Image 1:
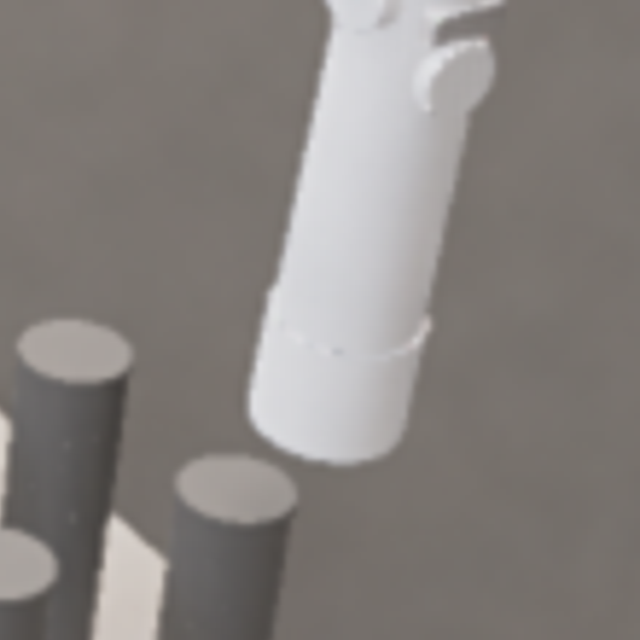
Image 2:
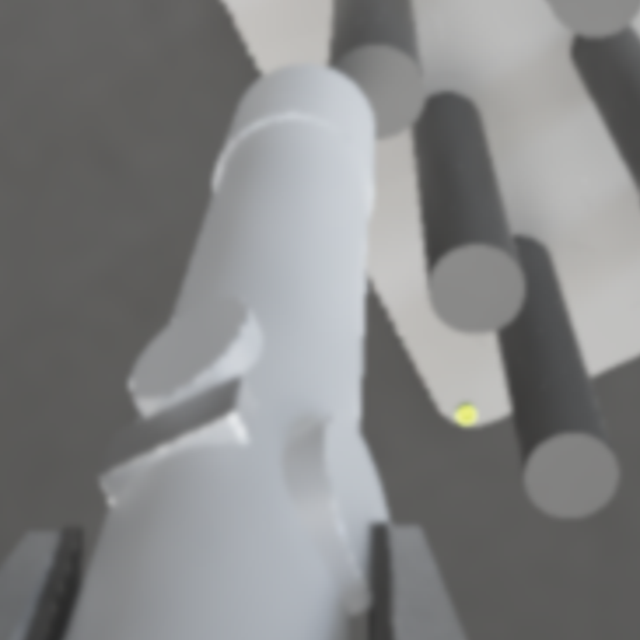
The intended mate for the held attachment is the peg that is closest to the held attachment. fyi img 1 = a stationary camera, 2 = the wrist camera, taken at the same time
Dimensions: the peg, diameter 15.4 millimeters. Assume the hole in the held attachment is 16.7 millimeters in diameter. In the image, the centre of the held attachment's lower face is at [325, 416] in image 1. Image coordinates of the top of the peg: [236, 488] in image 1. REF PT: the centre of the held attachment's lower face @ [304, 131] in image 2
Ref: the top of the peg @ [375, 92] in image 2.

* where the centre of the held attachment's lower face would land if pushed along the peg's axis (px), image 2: [308, 94]
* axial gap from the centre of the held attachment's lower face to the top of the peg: 11.1 mm
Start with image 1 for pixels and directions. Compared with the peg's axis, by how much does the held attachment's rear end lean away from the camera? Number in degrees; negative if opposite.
-3.1
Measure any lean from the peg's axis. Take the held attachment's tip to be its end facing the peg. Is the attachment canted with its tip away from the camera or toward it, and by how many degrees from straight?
Tip away from the camera, 3.1°
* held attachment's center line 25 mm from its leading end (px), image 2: [286, 232]
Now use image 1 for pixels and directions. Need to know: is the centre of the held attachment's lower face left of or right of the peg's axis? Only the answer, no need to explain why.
right
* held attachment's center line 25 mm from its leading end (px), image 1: [361, 255]
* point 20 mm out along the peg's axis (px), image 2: [377, 165]
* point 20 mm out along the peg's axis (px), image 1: [256, 357]
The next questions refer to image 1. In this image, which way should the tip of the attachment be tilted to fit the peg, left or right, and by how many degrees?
Right, 2.3 degrees
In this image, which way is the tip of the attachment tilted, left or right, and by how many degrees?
Left, 2.3 degrees
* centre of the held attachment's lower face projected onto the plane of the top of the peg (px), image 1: [313, 488]
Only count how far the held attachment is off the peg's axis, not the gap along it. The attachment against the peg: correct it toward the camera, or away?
toward the camera
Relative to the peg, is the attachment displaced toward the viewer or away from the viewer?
Away from the viewer
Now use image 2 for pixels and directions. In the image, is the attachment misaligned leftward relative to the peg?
Yes
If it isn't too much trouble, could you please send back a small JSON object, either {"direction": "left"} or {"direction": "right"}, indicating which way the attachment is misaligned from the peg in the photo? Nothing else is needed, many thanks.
{"direction": "left"}
